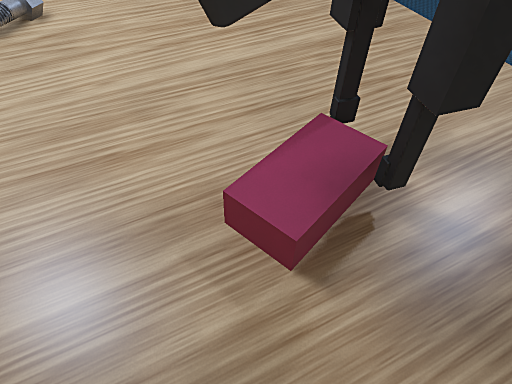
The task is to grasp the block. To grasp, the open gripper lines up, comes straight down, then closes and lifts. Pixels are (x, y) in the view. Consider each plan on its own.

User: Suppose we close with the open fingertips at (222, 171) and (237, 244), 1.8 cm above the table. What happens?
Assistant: It slips out as the fingers close.

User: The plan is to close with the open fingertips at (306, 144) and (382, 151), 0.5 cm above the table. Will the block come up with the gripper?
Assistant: No
